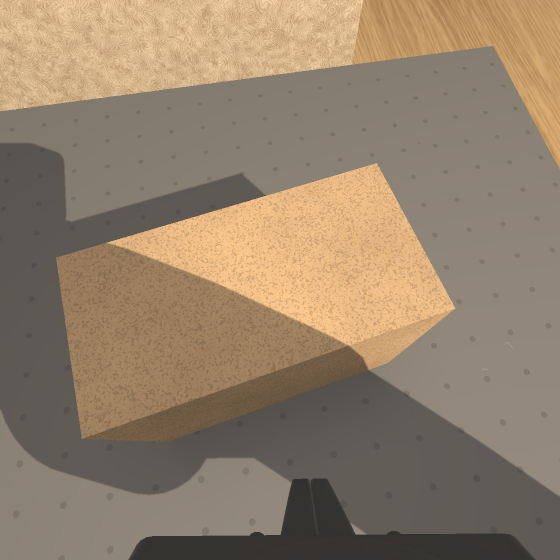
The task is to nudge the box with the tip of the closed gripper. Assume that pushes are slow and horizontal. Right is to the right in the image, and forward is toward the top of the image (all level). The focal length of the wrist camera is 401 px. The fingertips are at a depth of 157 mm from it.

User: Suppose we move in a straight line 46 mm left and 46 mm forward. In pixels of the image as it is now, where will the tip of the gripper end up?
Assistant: (200, 366)

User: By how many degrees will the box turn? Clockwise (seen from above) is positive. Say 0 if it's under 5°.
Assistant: 21
